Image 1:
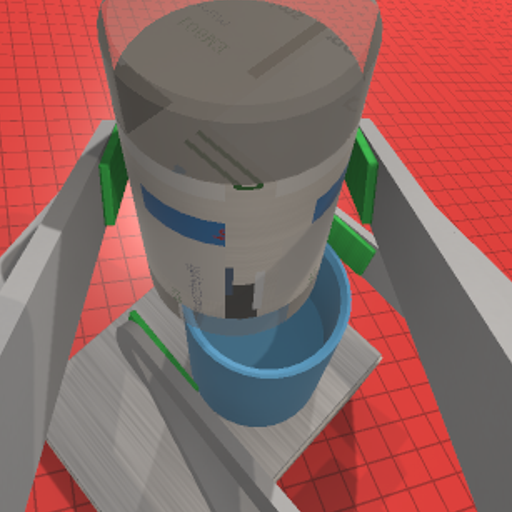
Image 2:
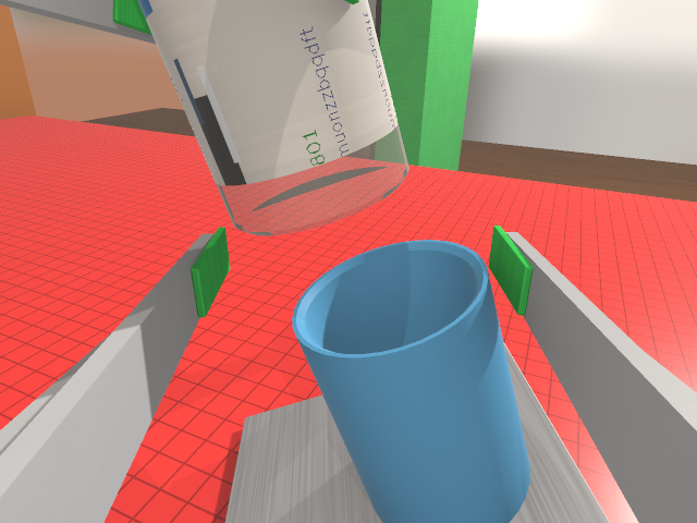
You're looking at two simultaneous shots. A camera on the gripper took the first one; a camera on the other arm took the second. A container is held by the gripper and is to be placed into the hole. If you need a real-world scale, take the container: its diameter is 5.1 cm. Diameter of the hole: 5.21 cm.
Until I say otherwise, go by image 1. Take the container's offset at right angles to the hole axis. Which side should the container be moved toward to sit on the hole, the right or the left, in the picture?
right
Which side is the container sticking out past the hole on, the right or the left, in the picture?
left
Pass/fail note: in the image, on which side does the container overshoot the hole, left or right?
Left
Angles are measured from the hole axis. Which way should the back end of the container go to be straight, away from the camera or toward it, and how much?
Toward the camera, 2 degrees.
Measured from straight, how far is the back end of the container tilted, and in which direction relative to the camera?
2°, away from the camera
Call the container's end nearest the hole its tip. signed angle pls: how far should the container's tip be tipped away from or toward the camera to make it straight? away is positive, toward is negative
+2°
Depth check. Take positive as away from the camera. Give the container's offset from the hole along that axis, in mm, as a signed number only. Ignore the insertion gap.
-2.5
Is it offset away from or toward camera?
Toward
